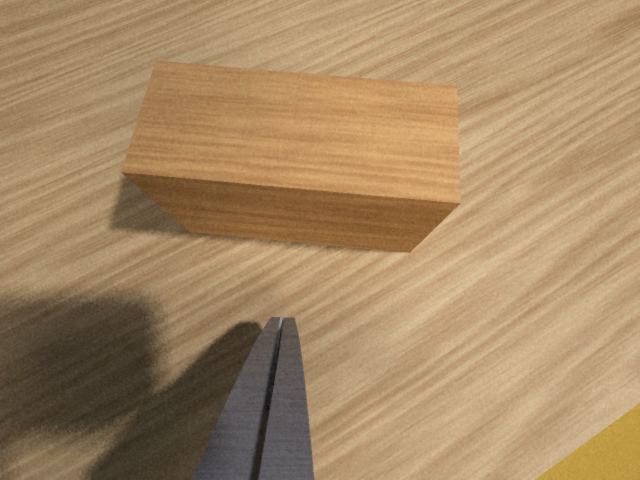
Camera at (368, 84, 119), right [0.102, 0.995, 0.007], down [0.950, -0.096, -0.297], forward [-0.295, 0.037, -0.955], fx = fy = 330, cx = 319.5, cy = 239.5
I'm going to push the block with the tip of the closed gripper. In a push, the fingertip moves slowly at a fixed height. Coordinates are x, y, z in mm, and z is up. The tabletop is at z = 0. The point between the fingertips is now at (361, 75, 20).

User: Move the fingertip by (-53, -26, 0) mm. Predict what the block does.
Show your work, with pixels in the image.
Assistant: The push goes from (283, 321) to (194, 167).
In the image, it goes mostly up.
The center of mass is at (301, 170). Projected to the push's height, it's at (301, 175).
The push's line passes left of the center of mass.
Pushing up, left of the center of mass, turns it clockwise.
Answer: It slides, and turns clockwise by about 20° (seen from above).
